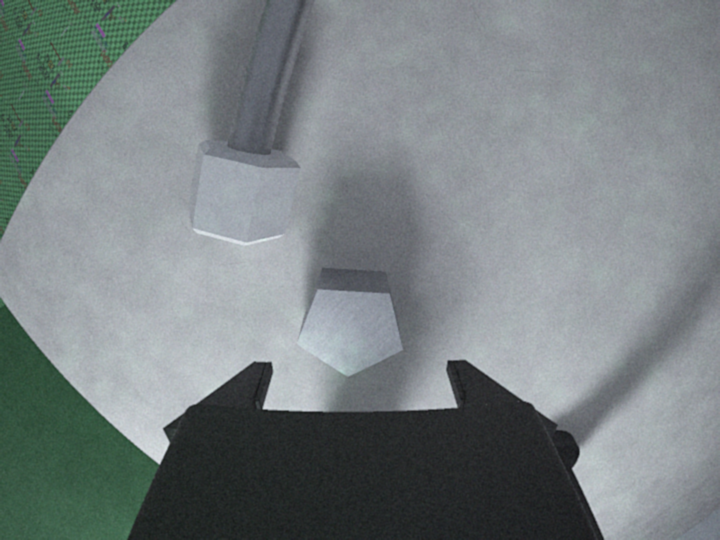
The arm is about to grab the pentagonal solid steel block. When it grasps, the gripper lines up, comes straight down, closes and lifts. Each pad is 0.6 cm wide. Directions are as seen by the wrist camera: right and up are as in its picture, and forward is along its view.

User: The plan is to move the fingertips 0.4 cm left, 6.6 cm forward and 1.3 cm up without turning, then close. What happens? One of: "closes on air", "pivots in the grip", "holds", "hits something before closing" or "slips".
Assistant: holds

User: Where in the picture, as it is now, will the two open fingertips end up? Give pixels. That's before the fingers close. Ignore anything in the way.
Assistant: [290, 319] and [416, 318]

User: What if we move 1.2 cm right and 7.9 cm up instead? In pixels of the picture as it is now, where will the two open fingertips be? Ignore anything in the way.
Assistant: [296, 196] and [470, 196]

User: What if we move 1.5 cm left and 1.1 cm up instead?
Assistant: [242, 341] and [415, 342]
